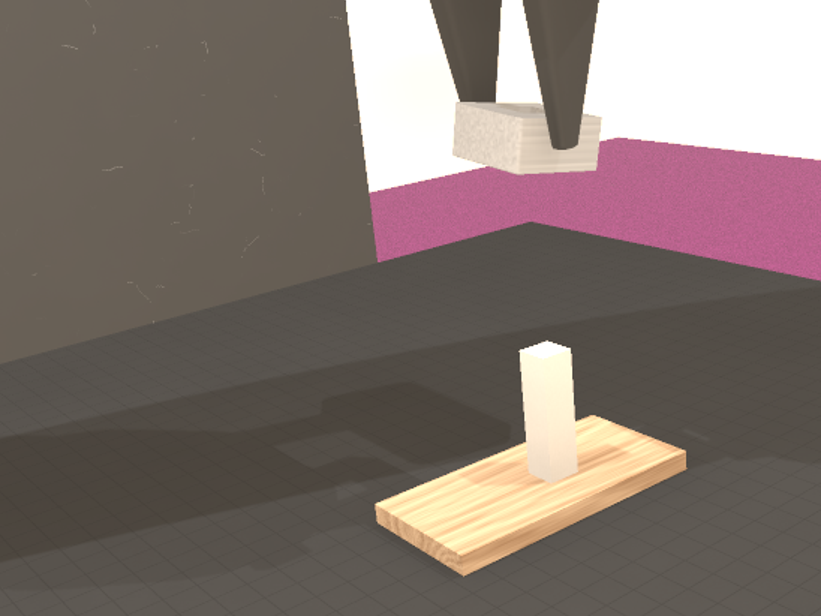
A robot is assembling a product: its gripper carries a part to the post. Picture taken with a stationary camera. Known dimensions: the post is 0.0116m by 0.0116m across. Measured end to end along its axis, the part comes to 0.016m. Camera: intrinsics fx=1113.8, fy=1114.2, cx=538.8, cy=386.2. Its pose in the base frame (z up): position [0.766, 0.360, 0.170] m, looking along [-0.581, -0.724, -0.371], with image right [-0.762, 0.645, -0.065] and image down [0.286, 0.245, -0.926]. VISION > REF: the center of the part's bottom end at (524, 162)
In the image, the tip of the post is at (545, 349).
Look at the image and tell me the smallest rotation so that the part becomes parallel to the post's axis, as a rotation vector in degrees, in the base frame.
[5, 8, 0]

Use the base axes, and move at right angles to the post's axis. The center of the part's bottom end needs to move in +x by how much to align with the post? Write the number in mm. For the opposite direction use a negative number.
1

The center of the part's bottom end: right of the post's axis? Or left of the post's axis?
Left

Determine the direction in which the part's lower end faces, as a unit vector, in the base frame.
[0.14, -0.08, -0.99]

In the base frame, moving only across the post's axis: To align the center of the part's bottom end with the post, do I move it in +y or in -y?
+y

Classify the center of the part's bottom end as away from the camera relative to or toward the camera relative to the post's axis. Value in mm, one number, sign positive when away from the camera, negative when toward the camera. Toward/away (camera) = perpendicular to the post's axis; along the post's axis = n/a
4

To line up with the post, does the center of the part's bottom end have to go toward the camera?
Yes
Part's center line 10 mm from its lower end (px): (527, 129)
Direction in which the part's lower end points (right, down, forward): [-0.09, 0.93, 0.34]
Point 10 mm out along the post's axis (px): (543, 319)
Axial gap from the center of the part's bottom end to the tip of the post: 58 mm
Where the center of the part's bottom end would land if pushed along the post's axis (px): (536, 346)
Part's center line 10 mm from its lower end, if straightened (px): (521, 129)
